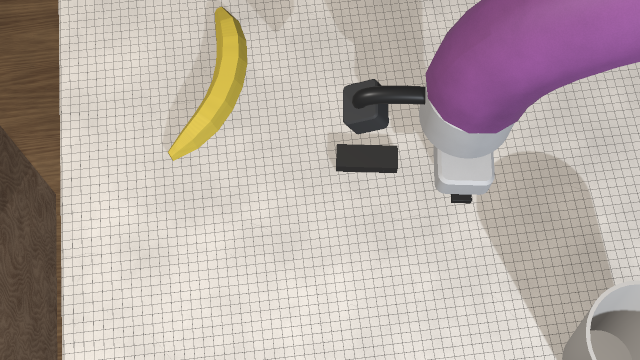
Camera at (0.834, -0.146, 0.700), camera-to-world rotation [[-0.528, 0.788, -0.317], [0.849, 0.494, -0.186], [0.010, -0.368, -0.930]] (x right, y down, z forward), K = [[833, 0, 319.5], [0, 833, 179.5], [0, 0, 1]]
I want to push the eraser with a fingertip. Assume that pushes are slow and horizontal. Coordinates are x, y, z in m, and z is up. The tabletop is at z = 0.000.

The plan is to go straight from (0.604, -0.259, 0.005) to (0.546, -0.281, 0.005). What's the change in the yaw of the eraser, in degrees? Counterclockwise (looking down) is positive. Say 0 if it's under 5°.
-61
